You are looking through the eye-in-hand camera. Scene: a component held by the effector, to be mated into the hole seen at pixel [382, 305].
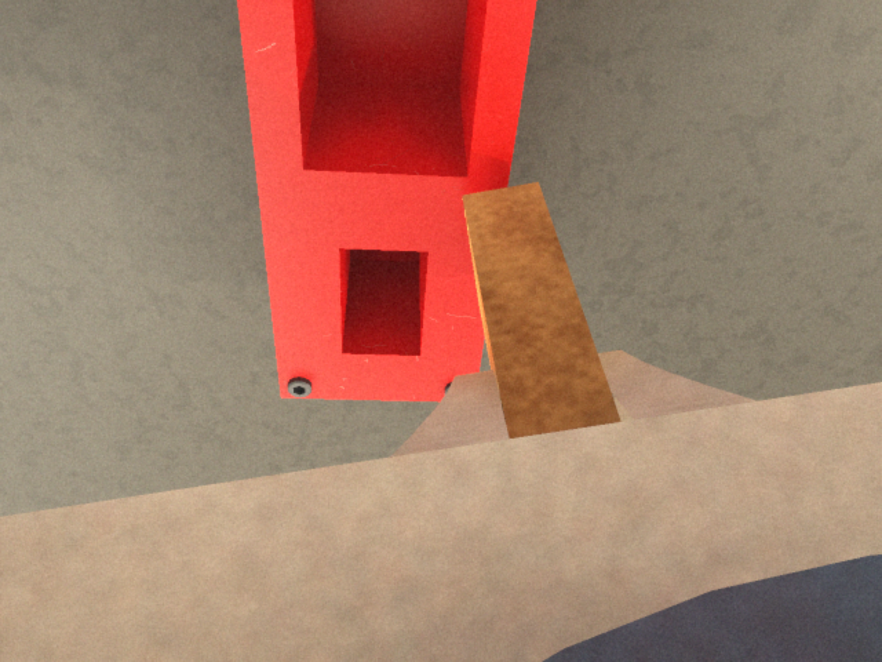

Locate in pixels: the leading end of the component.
(506, 247)
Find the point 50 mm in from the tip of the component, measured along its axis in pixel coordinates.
(548, 412)
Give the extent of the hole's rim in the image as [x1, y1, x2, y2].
[339, 248, 428, 356]
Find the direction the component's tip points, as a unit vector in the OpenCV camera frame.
[-0.08, -0.65, 0.76]
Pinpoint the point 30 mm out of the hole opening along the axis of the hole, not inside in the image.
(379, 398)
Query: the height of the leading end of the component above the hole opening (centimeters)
0.6 cm
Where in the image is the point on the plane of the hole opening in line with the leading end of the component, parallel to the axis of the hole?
(504, 229)
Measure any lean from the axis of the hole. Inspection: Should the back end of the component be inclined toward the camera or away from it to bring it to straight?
The back end should be inclined 4° away from the camera.
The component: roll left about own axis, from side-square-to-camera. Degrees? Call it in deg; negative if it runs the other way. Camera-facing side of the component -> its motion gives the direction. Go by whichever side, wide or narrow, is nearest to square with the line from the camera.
-6
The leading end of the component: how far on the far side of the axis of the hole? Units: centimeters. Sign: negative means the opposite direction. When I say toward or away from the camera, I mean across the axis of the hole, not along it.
-2.1
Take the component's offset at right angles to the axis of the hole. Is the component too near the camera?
Yes
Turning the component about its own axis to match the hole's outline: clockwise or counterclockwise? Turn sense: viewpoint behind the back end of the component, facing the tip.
Clockwise
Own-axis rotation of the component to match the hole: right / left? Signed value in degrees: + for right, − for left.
13
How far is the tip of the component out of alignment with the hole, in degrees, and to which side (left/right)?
3 degrees, left
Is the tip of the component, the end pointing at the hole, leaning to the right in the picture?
No
